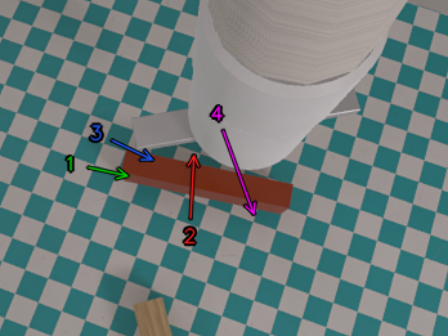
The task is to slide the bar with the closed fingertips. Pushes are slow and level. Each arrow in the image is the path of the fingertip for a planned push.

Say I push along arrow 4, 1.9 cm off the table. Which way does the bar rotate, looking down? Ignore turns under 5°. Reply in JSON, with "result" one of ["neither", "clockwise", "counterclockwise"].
{"result": "clockwise"}
